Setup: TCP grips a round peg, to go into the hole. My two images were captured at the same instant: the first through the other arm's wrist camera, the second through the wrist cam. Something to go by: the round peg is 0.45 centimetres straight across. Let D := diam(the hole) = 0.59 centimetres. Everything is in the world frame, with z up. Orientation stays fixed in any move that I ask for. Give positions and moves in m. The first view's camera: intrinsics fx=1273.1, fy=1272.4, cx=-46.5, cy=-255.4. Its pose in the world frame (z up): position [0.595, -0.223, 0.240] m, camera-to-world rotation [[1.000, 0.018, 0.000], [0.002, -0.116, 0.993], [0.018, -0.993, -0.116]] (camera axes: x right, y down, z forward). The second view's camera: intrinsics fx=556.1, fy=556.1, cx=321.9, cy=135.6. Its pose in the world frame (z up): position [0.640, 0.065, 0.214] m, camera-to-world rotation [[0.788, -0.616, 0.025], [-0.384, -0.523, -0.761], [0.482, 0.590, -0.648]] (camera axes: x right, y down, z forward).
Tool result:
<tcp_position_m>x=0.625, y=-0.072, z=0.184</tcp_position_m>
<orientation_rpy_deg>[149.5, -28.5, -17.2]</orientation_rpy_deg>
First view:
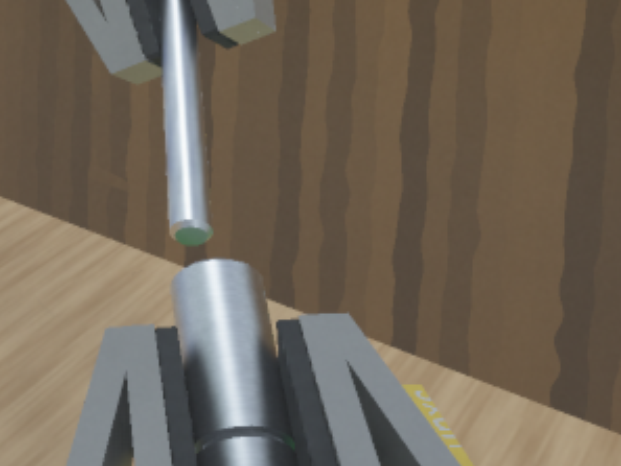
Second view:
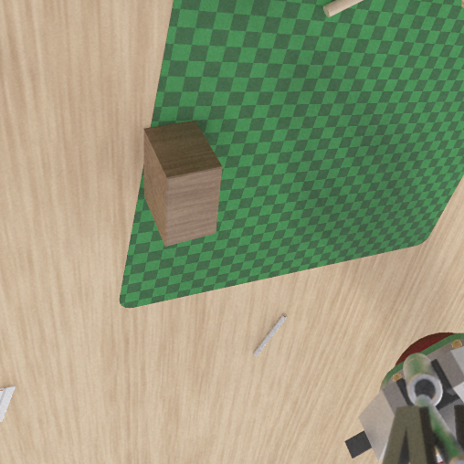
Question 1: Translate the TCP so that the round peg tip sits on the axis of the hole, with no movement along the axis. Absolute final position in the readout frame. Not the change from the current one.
x=0.627, y=-0.072, z=0.183
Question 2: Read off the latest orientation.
[149.5, -28.5, -17.2]
